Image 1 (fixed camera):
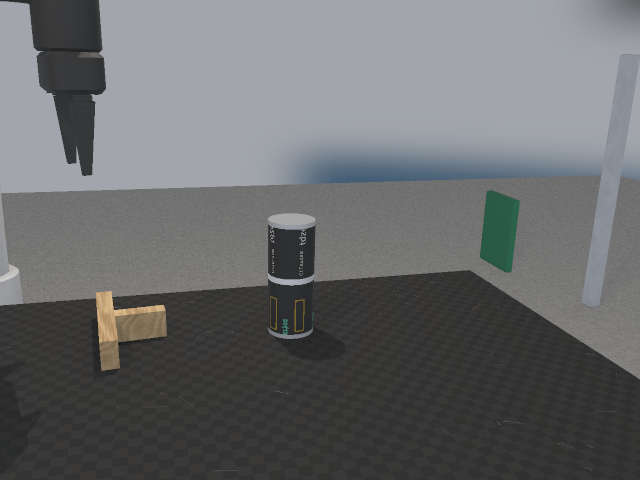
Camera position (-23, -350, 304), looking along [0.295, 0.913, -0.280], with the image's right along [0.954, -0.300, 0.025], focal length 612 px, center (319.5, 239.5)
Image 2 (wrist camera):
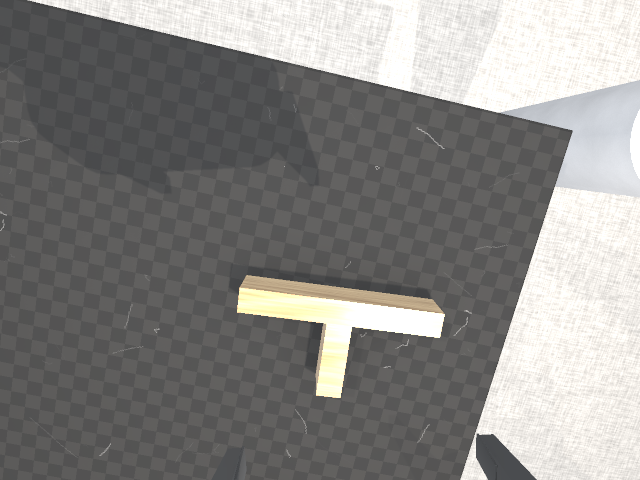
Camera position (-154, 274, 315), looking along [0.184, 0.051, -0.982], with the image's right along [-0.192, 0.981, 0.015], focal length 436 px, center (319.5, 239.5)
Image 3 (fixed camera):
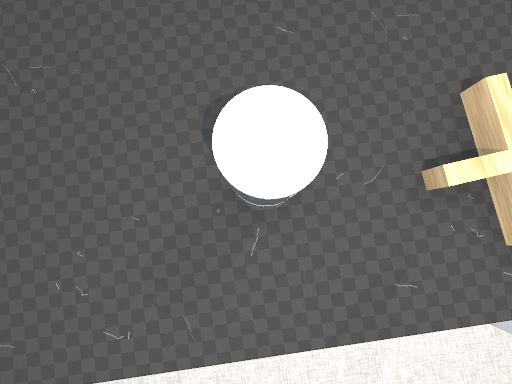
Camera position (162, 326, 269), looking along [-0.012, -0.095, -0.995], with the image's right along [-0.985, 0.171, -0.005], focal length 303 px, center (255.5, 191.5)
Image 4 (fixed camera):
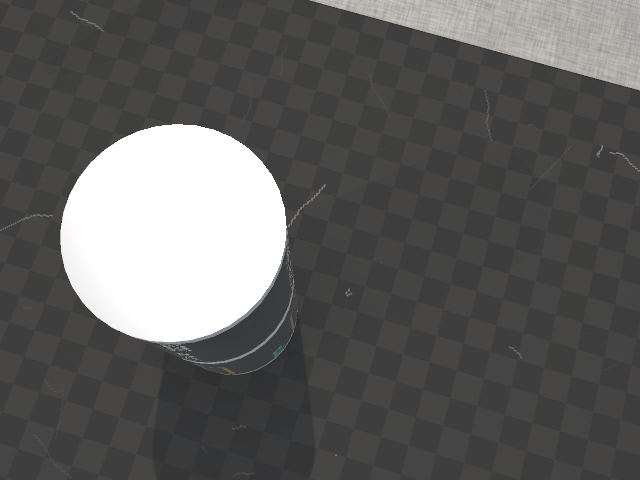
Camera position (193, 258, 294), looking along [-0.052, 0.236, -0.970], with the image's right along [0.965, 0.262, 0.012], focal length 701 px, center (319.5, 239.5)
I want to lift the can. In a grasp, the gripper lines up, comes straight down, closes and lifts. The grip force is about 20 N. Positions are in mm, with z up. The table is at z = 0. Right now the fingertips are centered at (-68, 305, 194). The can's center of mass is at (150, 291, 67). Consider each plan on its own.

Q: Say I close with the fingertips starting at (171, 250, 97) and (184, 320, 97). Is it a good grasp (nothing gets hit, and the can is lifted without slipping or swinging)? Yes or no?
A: No

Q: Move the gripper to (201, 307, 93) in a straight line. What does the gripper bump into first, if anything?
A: The can

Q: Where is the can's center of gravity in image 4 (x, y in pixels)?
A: (212, 281)
